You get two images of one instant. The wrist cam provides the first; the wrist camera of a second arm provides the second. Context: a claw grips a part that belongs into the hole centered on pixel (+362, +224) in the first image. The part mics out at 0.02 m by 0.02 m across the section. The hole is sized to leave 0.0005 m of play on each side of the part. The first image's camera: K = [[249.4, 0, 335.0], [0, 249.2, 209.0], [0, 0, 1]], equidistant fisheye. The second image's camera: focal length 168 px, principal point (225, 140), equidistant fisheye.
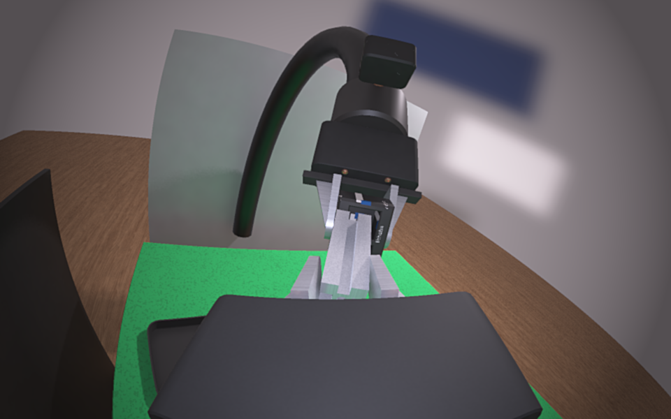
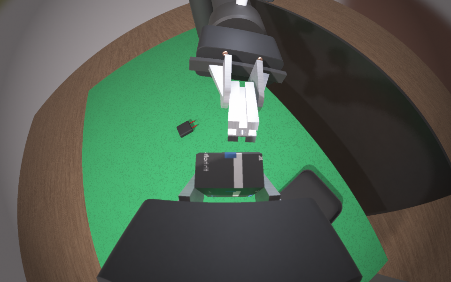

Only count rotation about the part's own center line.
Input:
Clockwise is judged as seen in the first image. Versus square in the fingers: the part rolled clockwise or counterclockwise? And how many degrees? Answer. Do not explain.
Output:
9.4° clockwise
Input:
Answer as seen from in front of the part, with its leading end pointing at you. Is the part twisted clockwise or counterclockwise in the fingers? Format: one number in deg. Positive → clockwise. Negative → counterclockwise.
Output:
-9.4
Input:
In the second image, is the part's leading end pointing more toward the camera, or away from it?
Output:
toward
